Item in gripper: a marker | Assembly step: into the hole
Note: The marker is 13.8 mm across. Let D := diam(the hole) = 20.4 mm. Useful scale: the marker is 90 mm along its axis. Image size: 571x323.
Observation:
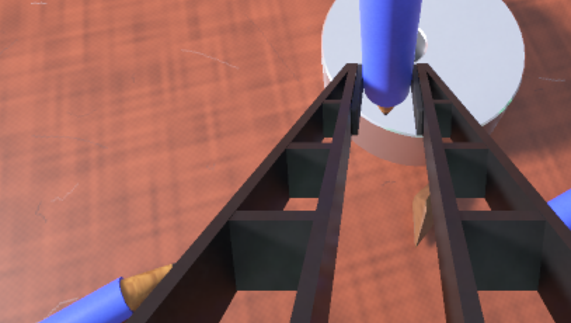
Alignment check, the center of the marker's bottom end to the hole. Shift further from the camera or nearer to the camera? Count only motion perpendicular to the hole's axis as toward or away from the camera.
Further

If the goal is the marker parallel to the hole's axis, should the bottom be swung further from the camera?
No

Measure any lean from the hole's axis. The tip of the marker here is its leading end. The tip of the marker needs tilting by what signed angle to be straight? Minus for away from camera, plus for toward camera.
+2.5°

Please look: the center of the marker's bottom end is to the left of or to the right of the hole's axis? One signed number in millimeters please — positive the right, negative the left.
-1.5

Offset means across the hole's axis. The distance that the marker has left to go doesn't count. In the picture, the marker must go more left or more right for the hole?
More right

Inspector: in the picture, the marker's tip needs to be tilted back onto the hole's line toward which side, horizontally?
Left
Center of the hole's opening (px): (401, 42)
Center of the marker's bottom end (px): (385, 113)
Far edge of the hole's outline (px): (404, 23)
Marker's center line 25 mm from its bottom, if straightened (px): (391, 78)
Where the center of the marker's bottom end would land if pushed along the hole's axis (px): (381, 139)
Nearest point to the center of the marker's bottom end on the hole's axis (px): (407, 9)
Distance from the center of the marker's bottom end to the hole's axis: 43.5 mm
